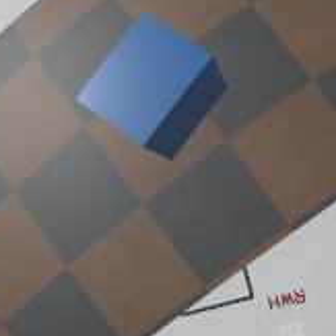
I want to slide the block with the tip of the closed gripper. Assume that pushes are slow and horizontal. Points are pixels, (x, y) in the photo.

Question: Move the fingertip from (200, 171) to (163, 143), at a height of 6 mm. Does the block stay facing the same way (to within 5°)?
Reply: No
